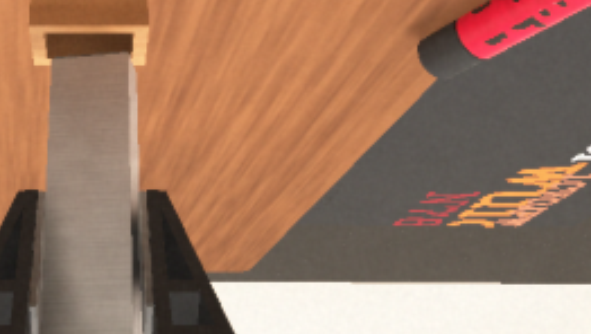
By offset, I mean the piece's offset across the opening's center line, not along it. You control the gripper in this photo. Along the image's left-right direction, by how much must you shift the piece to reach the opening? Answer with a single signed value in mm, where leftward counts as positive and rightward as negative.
+1.0 mm

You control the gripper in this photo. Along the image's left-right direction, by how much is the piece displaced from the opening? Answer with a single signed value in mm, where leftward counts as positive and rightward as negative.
-1.0 mm

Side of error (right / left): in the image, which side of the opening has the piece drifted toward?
Right

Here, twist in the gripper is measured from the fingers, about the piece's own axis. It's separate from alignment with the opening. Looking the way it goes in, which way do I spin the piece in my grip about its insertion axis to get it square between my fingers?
Clockwise

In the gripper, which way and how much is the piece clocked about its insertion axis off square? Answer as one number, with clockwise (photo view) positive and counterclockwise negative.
-11°

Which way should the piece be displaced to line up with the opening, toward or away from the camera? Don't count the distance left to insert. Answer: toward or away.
toward

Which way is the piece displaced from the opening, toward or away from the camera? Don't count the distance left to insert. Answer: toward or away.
away

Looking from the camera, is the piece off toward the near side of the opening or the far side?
Far side

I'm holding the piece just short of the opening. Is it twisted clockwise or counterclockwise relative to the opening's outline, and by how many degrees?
Counterclockwise, 11 degrees.

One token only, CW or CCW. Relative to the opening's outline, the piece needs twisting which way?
CW
